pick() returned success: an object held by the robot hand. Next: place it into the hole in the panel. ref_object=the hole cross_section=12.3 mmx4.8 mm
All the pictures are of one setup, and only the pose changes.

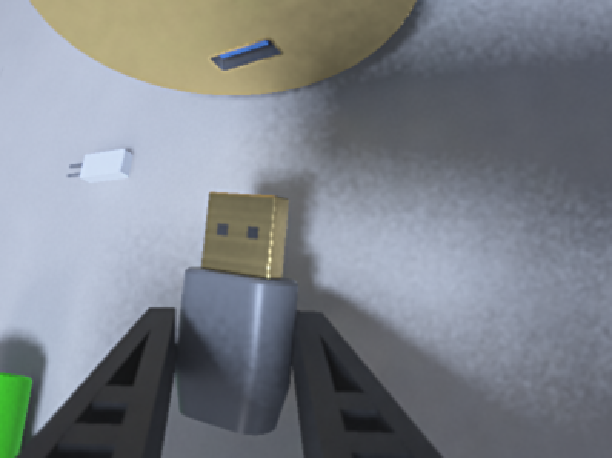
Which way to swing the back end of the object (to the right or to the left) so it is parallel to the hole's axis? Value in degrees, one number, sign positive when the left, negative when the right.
-3
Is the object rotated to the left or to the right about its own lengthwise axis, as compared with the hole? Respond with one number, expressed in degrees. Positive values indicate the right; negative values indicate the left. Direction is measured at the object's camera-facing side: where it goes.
2
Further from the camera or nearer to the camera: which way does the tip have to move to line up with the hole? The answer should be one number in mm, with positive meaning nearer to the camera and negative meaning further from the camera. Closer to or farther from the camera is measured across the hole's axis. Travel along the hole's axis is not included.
-2
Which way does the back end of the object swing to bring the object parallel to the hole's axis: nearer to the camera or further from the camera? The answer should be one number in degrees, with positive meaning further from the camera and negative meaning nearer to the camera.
-19
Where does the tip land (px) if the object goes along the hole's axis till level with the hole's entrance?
(254, 48)

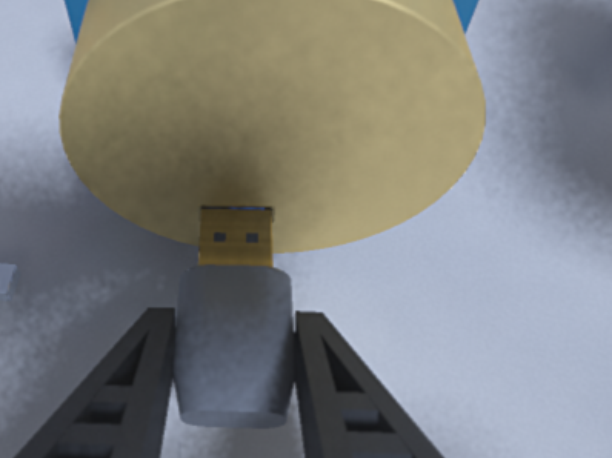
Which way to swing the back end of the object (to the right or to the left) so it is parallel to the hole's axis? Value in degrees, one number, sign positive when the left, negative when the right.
0
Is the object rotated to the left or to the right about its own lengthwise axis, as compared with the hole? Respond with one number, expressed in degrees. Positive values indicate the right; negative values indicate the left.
0
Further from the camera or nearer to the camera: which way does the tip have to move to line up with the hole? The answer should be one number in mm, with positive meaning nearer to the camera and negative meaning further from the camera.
0
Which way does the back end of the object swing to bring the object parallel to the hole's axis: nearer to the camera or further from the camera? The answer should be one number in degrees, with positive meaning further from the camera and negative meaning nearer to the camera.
0
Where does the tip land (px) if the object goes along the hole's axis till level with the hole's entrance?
(236, 214)

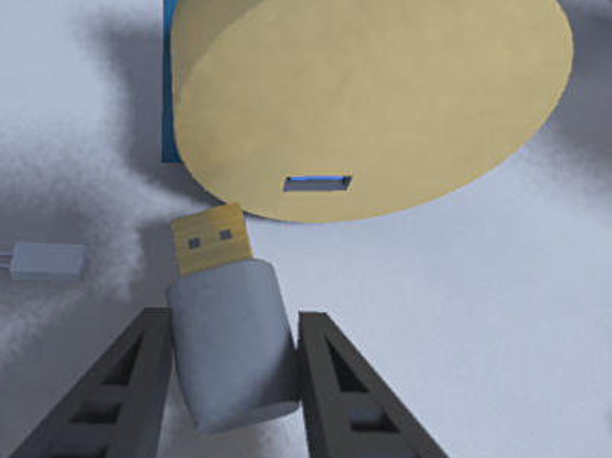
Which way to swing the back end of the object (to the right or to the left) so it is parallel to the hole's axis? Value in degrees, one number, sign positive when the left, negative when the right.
6
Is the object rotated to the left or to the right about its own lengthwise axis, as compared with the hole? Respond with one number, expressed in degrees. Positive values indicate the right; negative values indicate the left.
-17
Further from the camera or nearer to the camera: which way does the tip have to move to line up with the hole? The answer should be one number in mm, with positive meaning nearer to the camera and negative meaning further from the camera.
-4
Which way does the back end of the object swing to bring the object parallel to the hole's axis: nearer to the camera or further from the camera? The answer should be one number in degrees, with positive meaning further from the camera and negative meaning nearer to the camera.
-1
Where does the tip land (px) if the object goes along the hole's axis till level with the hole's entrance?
(204, 186)

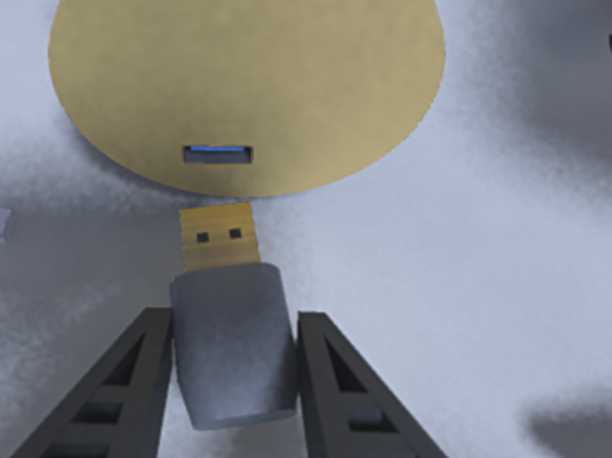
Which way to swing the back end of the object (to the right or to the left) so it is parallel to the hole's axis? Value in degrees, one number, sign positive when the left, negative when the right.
10
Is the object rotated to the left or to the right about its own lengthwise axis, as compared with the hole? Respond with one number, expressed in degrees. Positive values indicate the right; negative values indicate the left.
0
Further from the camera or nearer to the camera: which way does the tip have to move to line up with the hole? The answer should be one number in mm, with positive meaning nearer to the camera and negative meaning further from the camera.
0
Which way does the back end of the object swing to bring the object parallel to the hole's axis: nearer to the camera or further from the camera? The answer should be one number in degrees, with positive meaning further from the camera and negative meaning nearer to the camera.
-5
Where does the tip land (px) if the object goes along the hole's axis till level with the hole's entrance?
(217, 154)

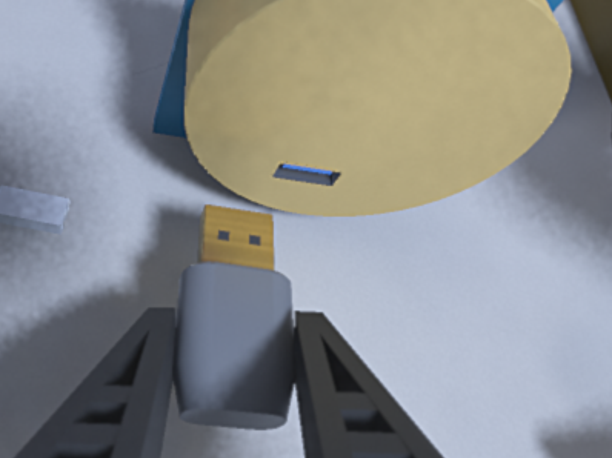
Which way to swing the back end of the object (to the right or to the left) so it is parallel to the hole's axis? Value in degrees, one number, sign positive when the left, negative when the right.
-1
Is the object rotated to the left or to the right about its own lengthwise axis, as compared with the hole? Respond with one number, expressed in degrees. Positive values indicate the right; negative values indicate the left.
-1
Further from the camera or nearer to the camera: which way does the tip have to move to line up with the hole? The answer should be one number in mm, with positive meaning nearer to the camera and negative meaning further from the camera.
-5
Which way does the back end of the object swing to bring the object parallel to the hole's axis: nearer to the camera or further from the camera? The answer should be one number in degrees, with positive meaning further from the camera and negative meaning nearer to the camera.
2
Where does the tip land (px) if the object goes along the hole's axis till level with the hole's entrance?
(235, 163)

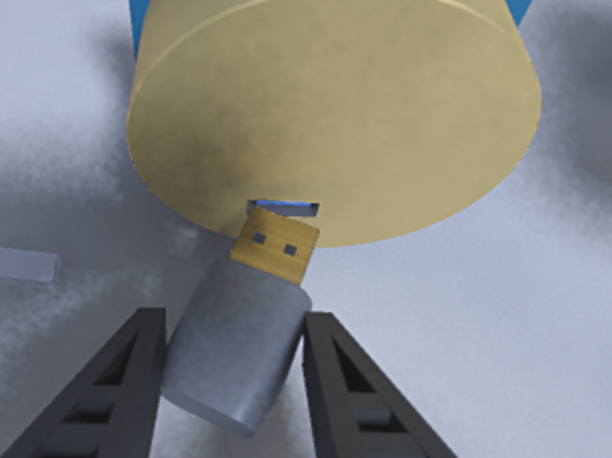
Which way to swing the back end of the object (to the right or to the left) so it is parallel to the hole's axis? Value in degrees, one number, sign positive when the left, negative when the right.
-22
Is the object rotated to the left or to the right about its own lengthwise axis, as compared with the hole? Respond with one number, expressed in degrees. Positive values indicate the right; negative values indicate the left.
-2
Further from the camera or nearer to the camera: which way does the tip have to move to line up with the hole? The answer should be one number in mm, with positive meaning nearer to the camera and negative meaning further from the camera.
-2
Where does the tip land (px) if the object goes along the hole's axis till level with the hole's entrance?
(284, 201)

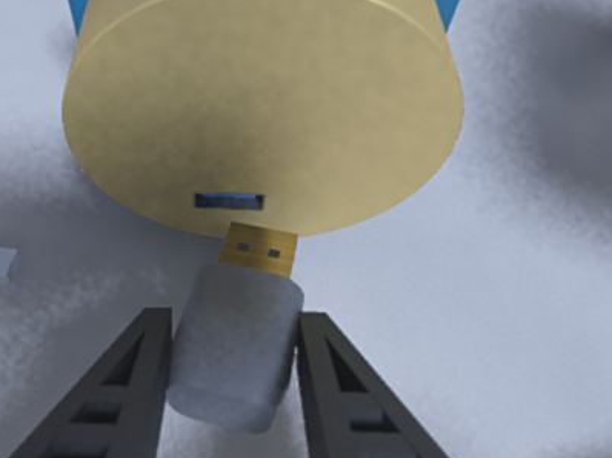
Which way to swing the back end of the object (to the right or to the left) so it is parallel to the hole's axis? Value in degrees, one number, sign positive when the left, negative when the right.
-12
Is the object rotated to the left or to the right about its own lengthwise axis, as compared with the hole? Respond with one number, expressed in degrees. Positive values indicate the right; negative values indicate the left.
-1
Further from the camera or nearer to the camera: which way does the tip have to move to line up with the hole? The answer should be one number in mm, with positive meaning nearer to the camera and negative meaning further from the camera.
2
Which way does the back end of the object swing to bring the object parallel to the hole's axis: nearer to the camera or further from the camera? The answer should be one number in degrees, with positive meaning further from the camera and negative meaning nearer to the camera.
14
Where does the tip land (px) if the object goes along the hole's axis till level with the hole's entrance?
(263, 208)

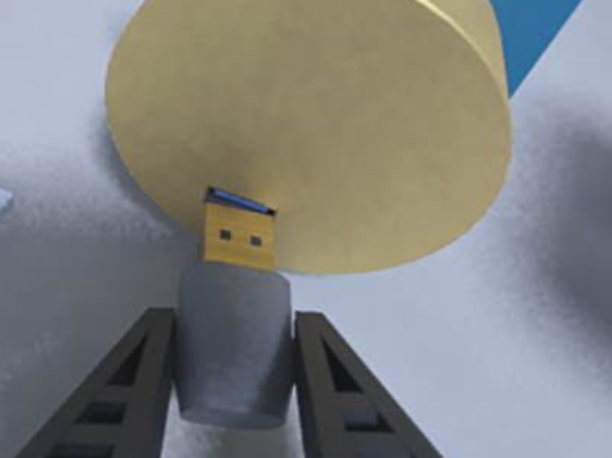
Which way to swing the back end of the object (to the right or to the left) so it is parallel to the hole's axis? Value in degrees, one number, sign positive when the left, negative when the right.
15
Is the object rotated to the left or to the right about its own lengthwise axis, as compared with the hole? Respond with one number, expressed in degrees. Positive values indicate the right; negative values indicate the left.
9
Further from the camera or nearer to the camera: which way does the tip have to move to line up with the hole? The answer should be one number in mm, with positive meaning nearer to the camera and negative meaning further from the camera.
0
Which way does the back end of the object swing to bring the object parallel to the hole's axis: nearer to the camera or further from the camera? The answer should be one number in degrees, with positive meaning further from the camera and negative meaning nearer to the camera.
-6
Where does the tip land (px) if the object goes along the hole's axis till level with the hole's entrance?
(239, 206)
